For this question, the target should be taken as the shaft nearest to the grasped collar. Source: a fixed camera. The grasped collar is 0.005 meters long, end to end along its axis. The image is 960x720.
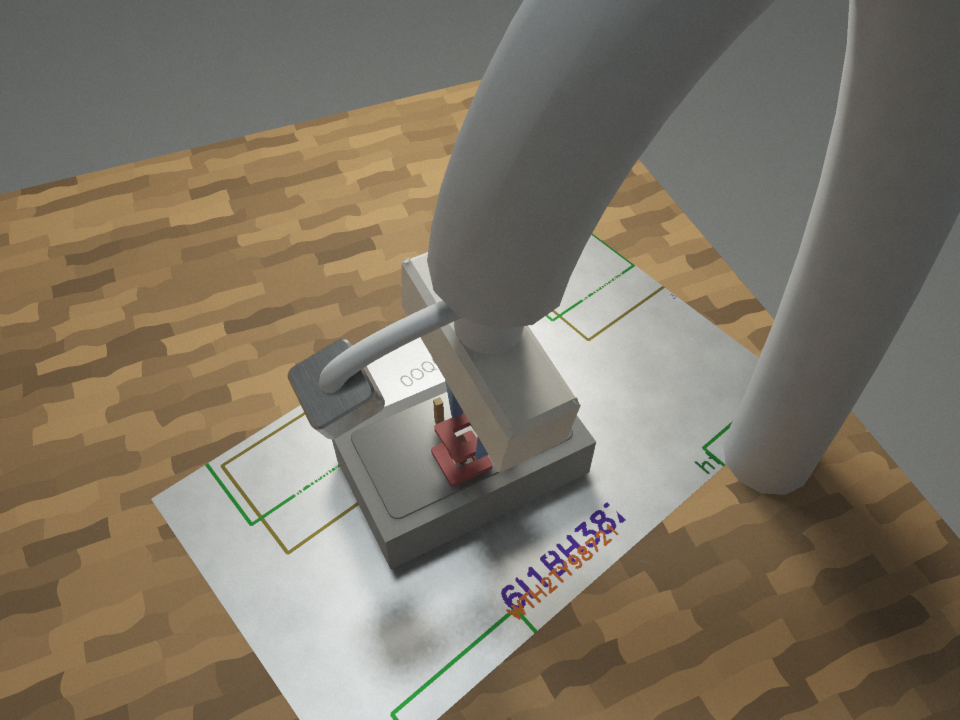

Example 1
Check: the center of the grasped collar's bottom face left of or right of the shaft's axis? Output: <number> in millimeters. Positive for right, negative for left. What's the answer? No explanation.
+4
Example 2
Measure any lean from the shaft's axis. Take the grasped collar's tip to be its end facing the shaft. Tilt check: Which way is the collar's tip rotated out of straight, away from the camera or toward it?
The tip is rotated 5° toward the camera.
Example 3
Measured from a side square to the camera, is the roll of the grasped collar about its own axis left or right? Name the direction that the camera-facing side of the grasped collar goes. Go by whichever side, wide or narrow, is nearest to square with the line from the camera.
Right
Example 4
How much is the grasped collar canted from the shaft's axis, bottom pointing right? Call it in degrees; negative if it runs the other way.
+2
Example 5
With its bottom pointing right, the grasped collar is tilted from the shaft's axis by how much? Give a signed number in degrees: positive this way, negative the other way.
+2
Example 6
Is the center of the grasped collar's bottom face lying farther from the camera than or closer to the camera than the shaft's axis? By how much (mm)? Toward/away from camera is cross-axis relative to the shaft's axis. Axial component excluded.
1 mm closer
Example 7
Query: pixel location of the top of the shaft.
(461, 438)
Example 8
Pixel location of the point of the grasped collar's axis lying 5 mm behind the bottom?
(466, 433)
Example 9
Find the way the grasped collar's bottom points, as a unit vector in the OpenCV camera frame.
[0.03, 0.67, 0.74]
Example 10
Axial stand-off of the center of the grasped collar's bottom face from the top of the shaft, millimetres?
5 mm
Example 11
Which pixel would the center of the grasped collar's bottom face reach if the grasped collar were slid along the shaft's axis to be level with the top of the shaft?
(466, 440)
